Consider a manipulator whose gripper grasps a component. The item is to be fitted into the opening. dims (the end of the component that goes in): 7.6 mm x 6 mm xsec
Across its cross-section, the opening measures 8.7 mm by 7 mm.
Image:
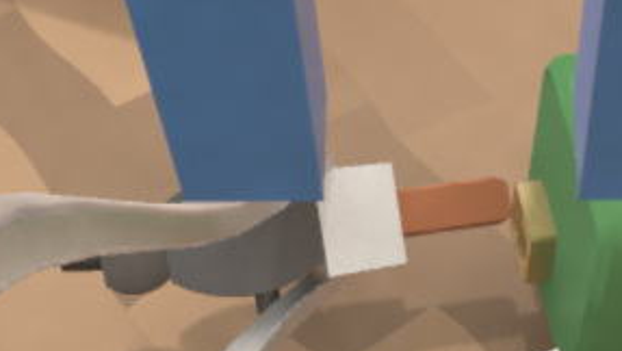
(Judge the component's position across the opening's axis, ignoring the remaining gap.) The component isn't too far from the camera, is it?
Yes, it is.
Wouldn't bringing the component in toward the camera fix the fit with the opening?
Yes
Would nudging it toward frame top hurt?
Yes
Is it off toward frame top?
Yes
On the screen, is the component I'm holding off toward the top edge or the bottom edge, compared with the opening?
top
